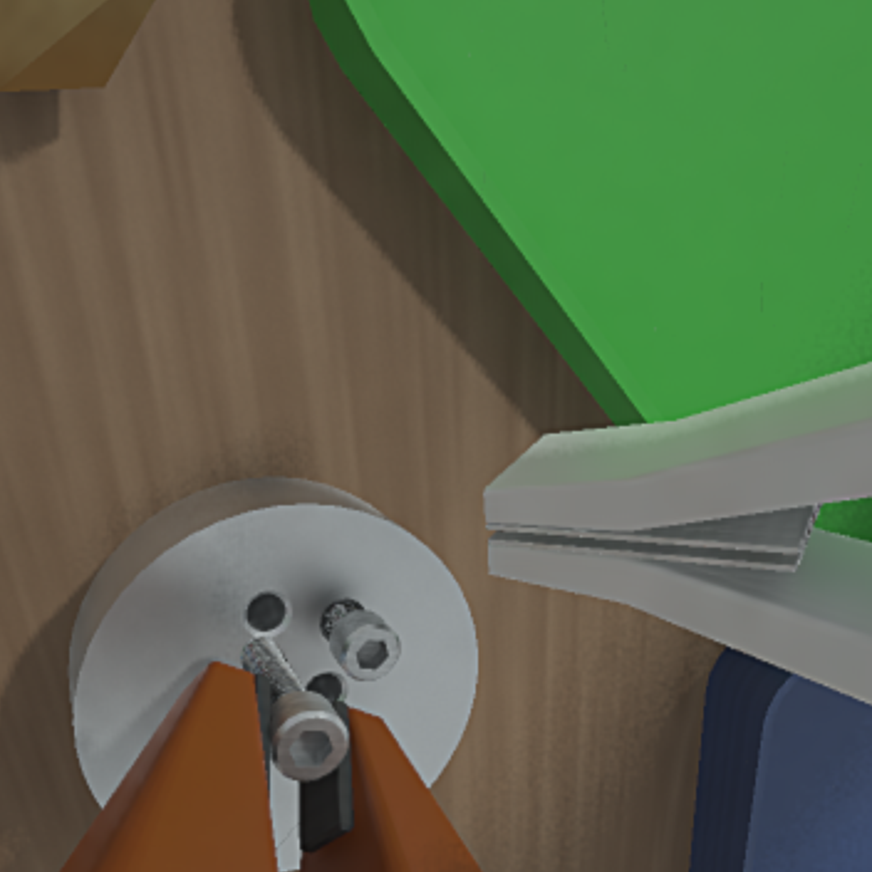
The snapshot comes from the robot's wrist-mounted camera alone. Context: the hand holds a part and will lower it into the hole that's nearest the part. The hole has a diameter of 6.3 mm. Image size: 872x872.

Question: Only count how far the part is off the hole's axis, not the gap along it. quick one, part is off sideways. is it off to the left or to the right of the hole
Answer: to the left
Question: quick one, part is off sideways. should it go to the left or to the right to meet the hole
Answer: to the right
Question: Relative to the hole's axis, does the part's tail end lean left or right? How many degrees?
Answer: 2° left
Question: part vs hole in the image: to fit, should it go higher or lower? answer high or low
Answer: high
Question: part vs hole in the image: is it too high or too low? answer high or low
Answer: low
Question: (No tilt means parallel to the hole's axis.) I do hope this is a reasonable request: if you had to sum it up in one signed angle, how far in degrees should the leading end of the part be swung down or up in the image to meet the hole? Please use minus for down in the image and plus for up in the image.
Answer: +2°
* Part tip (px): (260, 655)
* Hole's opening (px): (267, 614)
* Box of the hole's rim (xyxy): [247, 595, 287, 633]
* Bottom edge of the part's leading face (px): (260, 673)
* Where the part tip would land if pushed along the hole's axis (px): (246, 632)
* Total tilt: 3°
